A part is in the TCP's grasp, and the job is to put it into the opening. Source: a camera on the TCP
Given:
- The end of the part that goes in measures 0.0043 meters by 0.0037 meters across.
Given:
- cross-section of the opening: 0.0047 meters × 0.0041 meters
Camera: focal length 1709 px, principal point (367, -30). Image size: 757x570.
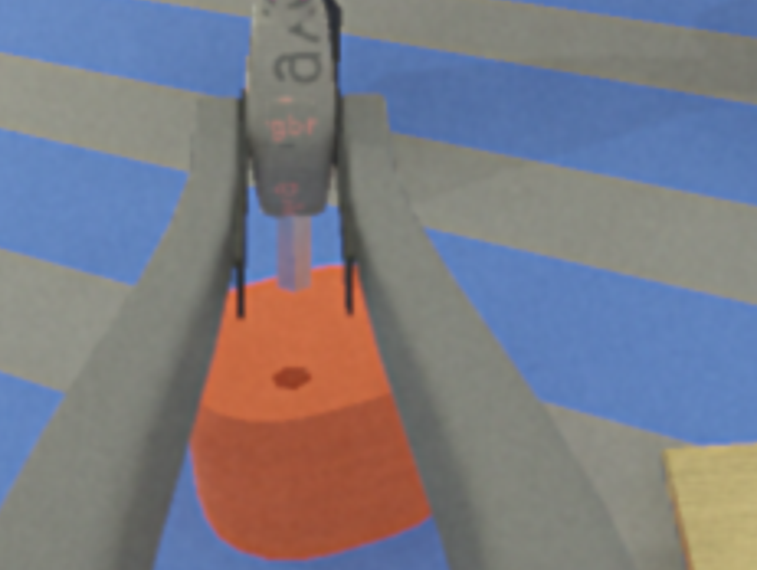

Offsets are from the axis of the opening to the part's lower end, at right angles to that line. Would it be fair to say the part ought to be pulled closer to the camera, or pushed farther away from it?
pulled
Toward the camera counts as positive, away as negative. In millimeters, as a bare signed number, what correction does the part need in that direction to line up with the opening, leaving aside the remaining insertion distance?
1.8
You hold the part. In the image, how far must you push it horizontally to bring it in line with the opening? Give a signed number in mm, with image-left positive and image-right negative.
+1.7 mm
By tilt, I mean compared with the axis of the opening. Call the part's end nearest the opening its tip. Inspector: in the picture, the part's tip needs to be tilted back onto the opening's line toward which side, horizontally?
Right
